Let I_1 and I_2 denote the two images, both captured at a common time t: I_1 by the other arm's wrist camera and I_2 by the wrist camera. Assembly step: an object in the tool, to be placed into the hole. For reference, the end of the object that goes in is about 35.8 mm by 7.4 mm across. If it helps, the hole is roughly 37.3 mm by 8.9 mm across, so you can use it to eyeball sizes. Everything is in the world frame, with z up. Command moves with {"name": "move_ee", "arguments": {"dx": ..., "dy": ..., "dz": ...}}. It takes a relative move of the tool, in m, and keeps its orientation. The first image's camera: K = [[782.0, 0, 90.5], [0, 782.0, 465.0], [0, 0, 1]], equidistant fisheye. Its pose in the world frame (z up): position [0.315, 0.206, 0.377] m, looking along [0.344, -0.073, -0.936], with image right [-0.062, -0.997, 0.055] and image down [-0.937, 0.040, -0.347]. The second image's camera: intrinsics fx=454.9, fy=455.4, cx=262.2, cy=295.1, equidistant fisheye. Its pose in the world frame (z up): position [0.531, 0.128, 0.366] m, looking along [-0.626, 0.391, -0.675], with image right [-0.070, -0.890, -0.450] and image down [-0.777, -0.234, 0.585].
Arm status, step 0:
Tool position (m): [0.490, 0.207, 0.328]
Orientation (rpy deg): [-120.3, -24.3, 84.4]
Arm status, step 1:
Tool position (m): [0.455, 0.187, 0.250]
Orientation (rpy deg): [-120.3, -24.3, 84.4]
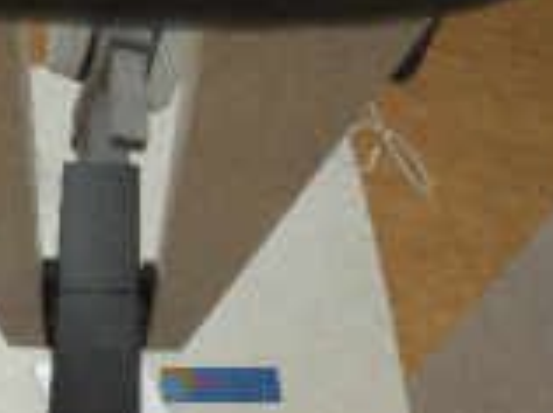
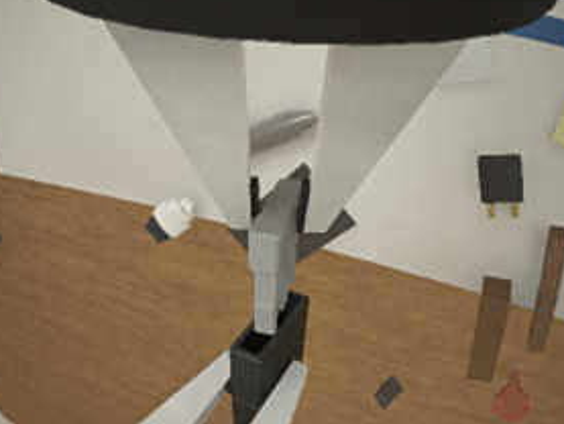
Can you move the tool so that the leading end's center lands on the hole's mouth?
{"name": "move_ee", "arguments": {"dx": -0.011, "dy": 0.003, "dz": -0.001}}
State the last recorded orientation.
[-120.3, -24.3, 84.4]
